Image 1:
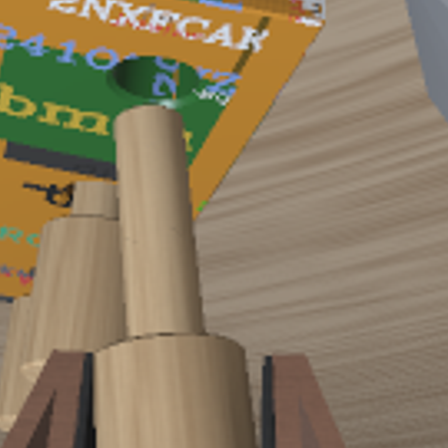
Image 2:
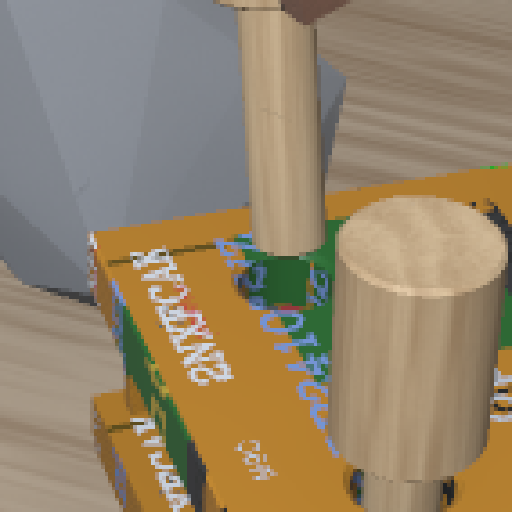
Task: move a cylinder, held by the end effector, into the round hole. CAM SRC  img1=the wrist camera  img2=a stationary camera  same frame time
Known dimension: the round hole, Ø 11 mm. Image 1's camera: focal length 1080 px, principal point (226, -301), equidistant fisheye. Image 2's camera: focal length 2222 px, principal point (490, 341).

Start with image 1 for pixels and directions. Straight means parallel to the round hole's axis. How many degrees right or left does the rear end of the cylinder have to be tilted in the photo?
8° left.
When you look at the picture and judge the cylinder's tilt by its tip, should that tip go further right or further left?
The tip should go further right.
